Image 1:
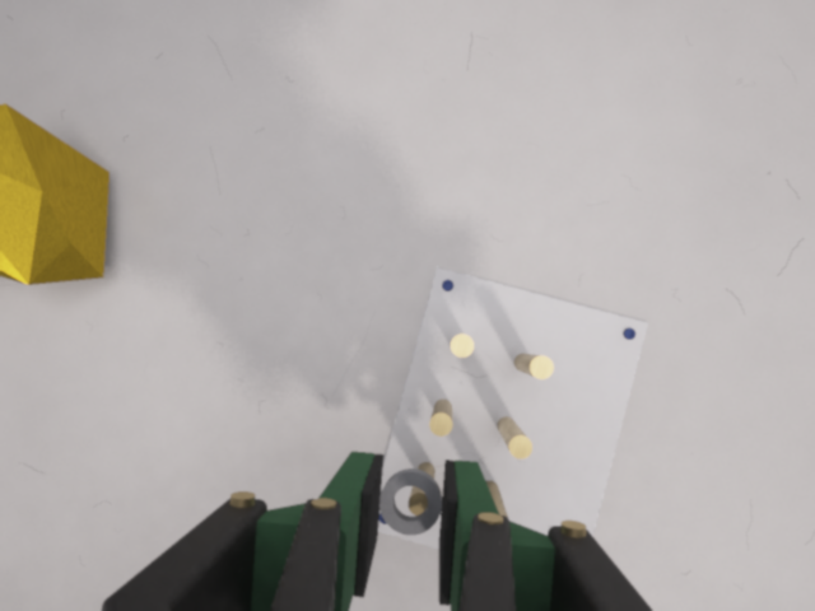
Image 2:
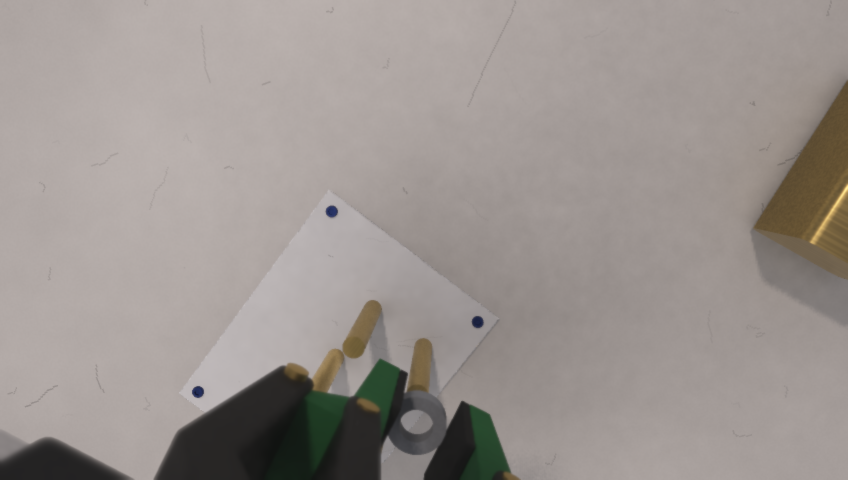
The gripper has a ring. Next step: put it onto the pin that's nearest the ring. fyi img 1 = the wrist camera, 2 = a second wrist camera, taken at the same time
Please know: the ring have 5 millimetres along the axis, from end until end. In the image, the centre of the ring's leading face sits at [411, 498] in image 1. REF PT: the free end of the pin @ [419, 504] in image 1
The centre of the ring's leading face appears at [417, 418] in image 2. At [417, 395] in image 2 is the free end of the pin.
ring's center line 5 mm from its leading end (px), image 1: [410, 503]
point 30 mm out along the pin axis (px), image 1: [413, 536]
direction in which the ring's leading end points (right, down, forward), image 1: [0.07, 0.06, 1.00]
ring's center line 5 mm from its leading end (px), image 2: [416, 425]
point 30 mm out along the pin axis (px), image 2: [411, 441]
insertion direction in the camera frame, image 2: [0.05, -0.12, 0.99]
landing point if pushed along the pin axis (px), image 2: [418, 407]
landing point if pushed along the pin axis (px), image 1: [413, 492]
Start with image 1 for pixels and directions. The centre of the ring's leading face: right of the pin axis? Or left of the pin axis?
left
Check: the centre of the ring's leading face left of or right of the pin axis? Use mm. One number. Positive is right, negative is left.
-2
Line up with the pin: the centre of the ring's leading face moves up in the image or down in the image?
down
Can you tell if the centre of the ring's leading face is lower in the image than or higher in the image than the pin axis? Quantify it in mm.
higher, 3 mm
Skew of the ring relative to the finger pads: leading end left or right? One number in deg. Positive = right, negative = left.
1.7
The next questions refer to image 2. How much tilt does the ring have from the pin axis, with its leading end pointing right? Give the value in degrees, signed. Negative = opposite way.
0.0
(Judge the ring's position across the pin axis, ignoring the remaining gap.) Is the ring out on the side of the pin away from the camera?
Yes
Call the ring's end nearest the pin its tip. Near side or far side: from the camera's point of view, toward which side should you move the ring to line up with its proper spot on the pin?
Near side
